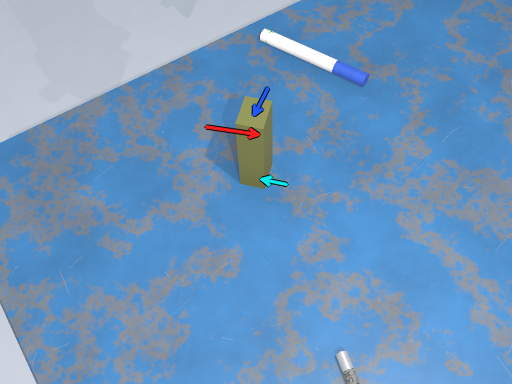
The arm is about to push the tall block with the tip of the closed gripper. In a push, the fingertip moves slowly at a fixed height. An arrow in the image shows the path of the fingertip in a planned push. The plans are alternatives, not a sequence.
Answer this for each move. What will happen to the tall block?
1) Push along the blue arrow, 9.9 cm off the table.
It starts to tip over.
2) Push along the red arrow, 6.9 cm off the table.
It starts to tip over.
